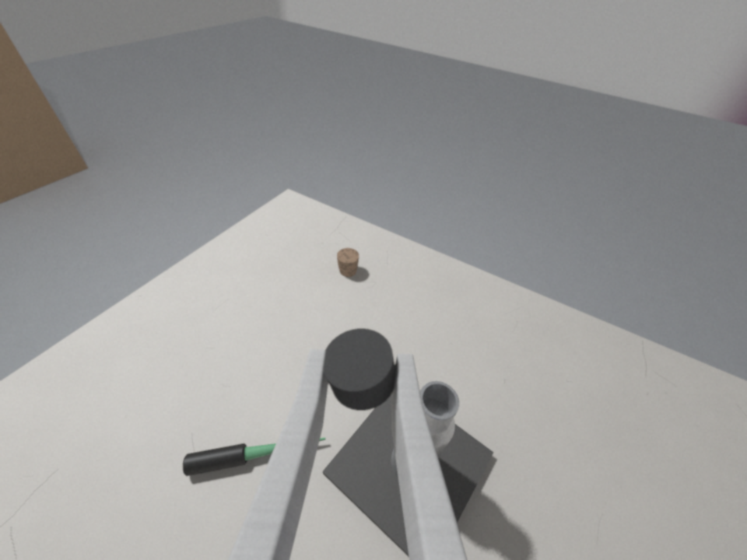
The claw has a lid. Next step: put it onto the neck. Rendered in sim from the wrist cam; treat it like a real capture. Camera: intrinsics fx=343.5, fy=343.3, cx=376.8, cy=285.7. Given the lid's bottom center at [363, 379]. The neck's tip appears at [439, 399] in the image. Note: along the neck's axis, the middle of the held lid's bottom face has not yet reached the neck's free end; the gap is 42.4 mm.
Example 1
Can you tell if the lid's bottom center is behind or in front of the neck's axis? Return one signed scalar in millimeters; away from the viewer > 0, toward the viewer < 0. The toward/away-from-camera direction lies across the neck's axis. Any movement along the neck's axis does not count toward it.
-23.3

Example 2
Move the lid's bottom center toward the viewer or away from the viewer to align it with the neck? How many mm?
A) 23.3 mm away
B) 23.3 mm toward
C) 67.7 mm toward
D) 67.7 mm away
A

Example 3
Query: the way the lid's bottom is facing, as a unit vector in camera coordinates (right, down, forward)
[0.12, 0.68, 0.73]

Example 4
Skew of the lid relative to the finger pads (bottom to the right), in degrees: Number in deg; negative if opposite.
10

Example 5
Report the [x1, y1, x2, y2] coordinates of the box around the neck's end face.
[418, 380, 459, 419]

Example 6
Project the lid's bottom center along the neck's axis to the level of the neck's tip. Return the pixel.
[360, 423]

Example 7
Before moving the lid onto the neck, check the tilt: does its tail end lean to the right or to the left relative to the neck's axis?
left

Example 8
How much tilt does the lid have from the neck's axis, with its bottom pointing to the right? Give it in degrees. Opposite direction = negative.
10
